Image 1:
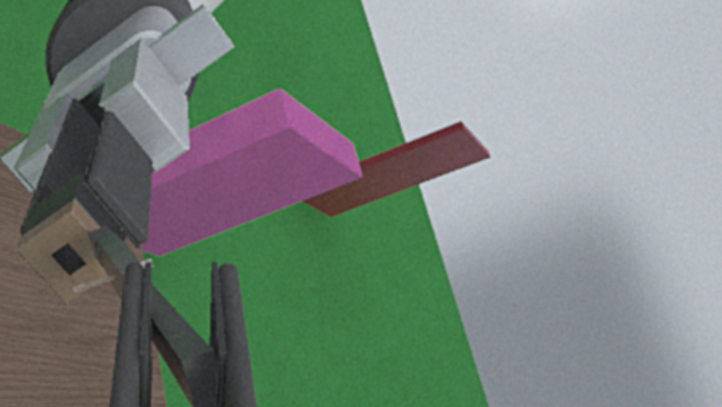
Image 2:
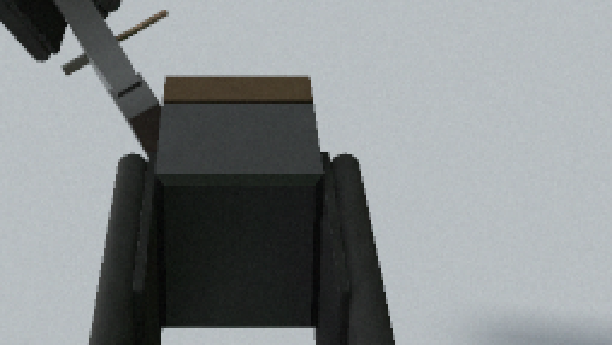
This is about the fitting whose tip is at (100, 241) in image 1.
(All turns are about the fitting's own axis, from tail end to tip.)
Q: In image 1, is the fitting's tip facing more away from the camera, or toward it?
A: away
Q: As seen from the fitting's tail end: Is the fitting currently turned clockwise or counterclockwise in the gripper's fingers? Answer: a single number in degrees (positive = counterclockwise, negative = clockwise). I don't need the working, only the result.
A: 15
